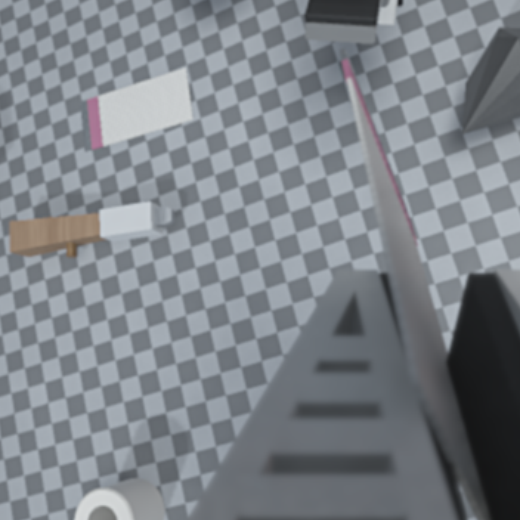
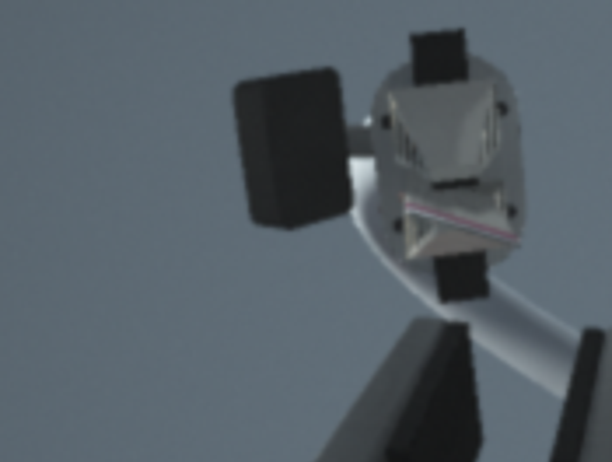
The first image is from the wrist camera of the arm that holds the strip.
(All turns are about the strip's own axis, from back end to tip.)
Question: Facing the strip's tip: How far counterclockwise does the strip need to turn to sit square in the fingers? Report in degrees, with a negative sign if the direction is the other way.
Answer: 25
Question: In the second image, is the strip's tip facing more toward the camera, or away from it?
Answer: Toward
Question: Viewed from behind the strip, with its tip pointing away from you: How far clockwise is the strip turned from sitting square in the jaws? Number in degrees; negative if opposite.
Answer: -25
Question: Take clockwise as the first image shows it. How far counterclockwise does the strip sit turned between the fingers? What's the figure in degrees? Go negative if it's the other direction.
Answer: 25
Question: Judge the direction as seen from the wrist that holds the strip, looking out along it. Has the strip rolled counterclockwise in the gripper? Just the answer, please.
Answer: Yes
